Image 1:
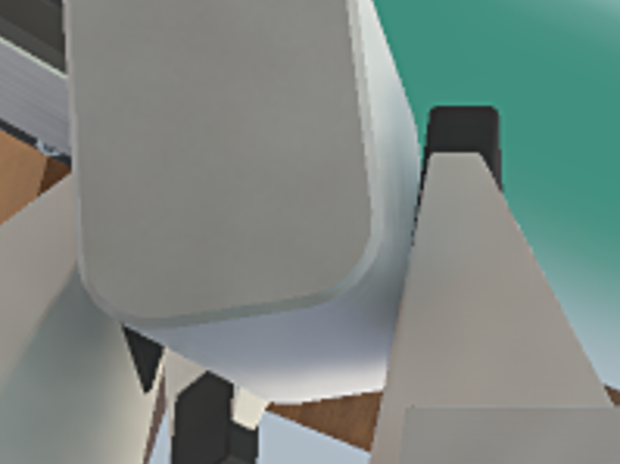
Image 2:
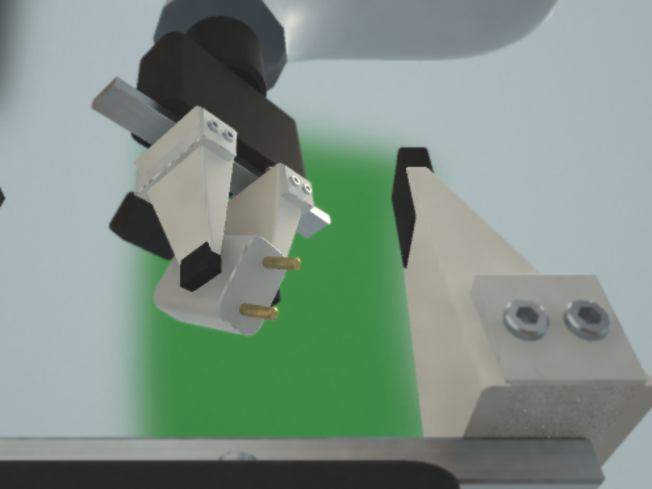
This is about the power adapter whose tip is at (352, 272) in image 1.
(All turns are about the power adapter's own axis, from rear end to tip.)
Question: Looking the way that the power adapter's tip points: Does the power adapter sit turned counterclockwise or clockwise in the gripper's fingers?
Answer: Counterclockwise
